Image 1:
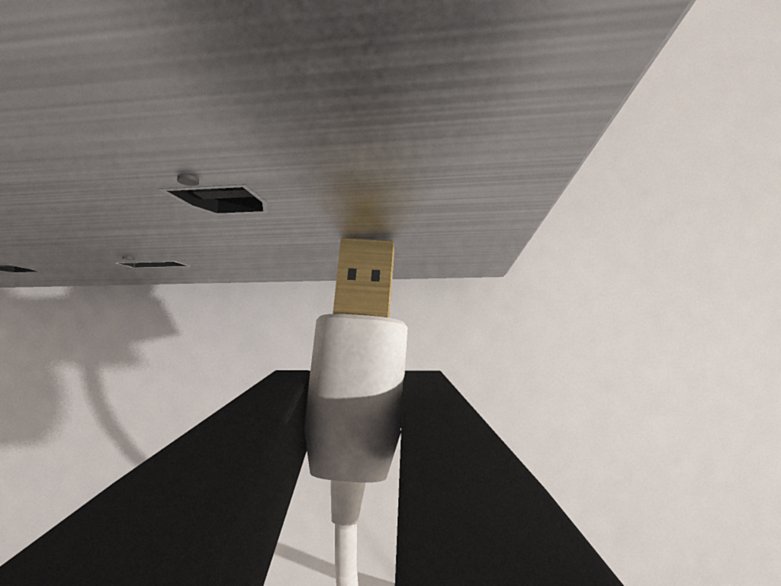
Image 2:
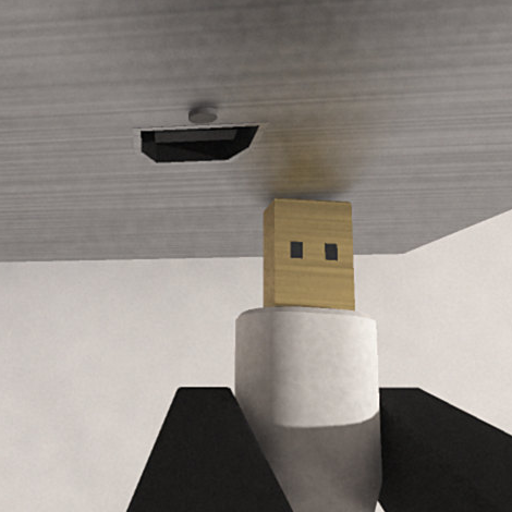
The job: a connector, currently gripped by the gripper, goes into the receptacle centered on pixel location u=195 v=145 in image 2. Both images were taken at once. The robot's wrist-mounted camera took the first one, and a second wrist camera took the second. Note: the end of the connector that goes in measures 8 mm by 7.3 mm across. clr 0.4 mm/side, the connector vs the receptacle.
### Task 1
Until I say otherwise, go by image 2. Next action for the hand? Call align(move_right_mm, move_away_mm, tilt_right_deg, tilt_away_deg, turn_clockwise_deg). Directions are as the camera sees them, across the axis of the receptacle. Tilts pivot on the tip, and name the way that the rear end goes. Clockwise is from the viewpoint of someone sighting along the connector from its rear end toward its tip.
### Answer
align(-9.2, -23.0, 2, 6, -5)
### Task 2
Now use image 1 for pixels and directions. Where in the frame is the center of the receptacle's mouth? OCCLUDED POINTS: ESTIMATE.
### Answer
[223, 201]
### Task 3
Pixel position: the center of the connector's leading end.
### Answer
[369, 246]
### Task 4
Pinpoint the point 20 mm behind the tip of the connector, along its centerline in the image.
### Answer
[357, 374]
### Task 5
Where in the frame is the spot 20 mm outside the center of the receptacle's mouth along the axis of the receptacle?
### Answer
[213, 377]
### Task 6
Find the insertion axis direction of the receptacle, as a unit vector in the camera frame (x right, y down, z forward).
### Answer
[0.00, -0.99, 0.14]
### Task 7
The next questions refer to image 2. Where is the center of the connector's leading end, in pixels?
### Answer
[301, 209]
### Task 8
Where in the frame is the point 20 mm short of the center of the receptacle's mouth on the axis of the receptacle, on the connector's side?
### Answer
[203, 396]
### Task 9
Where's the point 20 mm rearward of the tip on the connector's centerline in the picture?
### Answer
[304, 392]
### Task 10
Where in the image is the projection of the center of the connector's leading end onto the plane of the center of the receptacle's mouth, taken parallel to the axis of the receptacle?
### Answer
[300, 203]
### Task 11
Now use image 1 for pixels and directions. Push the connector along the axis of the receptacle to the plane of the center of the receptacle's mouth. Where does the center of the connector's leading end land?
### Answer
[369, 241]
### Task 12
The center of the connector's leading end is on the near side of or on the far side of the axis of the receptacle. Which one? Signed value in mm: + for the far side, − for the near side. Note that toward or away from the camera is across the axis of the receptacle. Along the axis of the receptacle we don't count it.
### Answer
15.4
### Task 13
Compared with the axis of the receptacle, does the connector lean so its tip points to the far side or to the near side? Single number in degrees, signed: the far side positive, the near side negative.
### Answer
4
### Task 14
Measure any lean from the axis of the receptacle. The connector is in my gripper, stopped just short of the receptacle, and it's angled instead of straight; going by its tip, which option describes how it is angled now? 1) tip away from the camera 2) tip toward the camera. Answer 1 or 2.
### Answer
1
